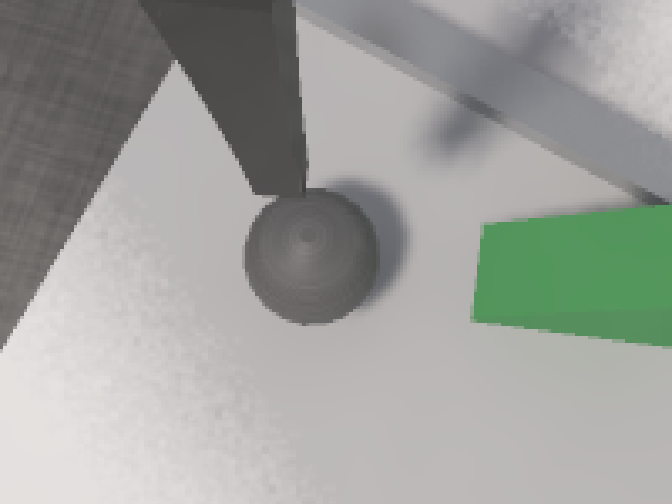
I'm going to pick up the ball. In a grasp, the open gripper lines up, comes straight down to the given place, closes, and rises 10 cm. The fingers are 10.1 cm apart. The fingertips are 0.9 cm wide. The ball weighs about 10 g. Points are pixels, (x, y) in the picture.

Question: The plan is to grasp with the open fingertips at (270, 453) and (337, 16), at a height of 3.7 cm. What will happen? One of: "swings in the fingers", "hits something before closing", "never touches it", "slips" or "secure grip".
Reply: never touches it
